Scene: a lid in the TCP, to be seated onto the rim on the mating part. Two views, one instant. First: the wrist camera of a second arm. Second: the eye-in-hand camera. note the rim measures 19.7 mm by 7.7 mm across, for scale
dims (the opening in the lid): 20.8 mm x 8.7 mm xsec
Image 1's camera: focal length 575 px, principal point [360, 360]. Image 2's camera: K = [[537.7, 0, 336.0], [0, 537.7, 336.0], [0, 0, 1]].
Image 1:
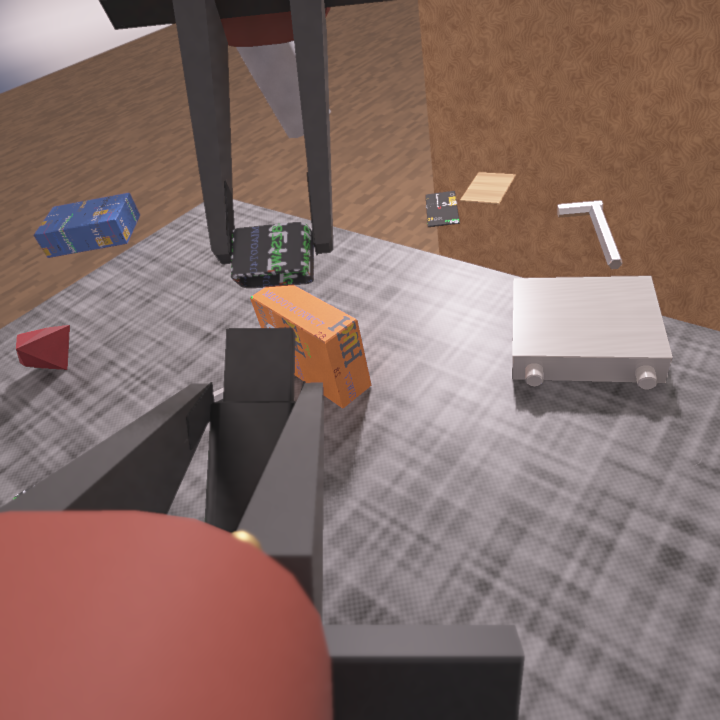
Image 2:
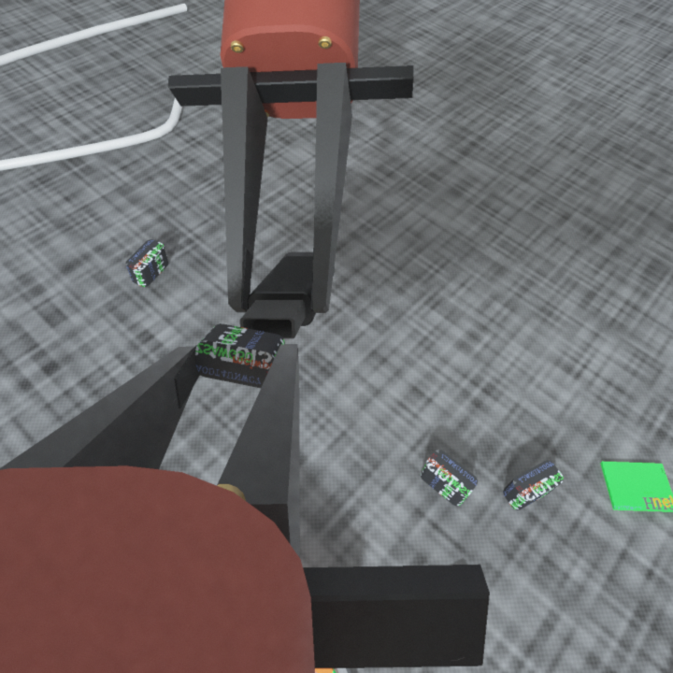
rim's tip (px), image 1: [261, 331]
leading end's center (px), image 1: [272, 280]
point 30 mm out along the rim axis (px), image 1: [264, 237]
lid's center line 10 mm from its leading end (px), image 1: [273, 249]
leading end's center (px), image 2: [247, 345]
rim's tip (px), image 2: [267, 328]
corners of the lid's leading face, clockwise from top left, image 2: [213, 321], [286, 335], [281, 369], [210, 355]
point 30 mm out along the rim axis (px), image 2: [245, 362]
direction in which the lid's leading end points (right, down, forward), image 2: [0.11, -0.36, 0.93]
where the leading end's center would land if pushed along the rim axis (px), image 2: [259, 328]
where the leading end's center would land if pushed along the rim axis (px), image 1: [270, 331]
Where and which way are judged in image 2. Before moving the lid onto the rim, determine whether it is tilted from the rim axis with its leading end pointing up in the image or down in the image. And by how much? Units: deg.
0°
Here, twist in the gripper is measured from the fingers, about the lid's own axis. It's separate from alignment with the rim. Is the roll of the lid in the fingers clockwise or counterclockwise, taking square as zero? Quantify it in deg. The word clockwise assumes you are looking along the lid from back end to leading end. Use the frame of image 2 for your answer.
11° clockwise
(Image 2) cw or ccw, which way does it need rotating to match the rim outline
ccw
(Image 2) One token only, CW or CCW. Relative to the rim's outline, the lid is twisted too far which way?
CW
